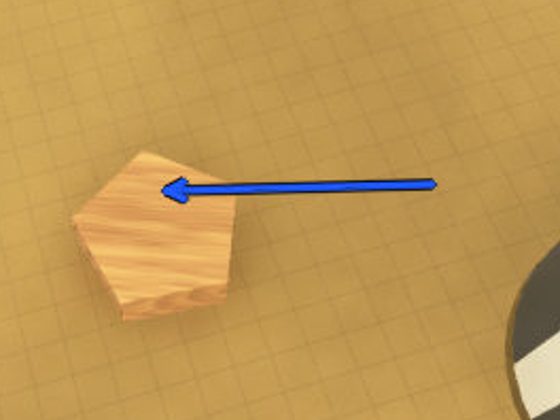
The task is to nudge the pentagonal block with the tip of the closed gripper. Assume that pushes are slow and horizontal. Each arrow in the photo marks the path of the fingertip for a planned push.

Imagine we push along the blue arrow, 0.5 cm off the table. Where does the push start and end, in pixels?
From (431, 184) to (166, 190)

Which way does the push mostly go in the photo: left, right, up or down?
left

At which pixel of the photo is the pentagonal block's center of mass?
(160, 237)

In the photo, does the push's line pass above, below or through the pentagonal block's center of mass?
Above it

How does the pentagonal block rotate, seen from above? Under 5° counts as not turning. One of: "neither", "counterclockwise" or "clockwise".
counterclockwise
